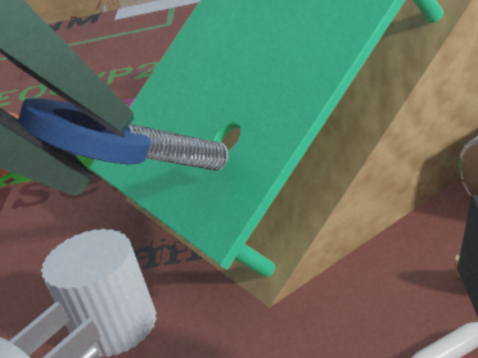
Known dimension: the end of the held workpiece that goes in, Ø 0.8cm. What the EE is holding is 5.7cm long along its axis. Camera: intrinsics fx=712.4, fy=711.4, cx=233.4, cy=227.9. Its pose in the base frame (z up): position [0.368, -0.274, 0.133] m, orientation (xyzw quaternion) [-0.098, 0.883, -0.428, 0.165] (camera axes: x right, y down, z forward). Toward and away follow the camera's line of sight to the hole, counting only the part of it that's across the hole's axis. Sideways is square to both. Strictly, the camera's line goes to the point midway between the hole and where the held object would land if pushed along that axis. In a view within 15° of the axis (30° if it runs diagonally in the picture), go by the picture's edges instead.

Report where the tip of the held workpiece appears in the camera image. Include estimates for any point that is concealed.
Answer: (219, 157)
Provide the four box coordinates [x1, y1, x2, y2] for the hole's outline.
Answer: [214, 123, 239, 151]
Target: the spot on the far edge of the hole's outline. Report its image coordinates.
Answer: (219, 131)
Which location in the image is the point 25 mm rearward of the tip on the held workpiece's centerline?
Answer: (143, 142)
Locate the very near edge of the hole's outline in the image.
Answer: (235, 143)
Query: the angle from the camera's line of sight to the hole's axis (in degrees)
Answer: 51 deg
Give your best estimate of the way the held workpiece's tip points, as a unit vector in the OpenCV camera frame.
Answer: [0.76, 0.09, 0.65]
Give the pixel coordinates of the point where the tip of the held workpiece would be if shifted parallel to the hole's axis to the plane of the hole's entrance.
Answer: (227, 162)
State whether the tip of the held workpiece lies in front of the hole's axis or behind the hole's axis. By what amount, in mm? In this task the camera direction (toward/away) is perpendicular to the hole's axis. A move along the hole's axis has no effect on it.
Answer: In front, 7.0 mm
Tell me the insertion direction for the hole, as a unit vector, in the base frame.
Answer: [-0.31, -0.45, -0.84]
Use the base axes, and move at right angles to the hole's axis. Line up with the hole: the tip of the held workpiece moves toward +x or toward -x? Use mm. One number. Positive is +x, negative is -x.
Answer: +2.0
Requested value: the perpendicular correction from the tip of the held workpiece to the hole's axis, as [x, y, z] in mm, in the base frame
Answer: [2.0, -8.0, 3.5]
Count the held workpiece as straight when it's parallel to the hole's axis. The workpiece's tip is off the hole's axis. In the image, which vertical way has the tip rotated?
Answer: Up
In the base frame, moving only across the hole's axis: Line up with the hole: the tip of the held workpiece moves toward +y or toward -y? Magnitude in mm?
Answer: -y, 8.0 mm
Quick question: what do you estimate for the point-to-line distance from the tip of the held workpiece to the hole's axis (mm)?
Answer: 9.0 mm
